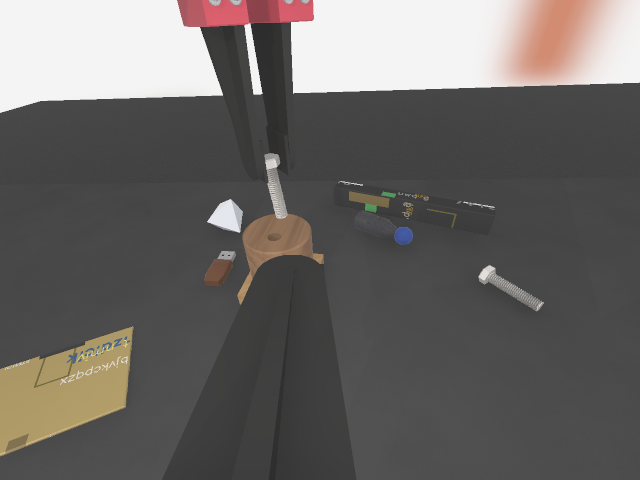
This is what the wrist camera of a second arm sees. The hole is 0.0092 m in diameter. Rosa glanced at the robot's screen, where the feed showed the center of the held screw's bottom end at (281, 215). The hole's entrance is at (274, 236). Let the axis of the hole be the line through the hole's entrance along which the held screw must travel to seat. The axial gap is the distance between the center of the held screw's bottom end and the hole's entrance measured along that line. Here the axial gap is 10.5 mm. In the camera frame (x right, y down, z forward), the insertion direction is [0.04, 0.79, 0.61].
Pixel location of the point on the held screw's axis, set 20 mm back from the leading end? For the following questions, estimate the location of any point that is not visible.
(275, 188)
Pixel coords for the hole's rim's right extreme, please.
(281, 235)
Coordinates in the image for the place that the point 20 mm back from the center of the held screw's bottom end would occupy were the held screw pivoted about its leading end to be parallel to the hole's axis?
(278, 188)
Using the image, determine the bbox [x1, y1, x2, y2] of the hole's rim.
[267, 232, 281, 241]
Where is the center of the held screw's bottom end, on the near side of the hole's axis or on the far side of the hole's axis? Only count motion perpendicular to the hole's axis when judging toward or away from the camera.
Far side
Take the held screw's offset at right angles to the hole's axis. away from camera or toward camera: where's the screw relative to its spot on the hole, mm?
away from camera, 7.9 mm
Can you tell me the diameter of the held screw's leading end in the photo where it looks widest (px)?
12
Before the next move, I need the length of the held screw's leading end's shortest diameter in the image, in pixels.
5
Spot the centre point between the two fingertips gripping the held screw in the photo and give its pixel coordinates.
(270, 173)
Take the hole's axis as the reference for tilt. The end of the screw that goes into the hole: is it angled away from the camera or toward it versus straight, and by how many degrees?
Toward the camera, 4°
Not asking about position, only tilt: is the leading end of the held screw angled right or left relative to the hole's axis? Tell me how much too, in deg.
6 degrees right
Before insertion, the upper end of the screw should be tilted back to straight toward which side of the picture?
Right
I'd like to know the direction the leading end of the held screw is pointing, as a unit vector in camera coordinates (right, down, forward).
[0.14, 0.81, 0.57]
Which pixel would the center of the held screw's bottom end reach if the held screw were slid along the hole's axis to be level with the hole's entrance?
(283, 228)
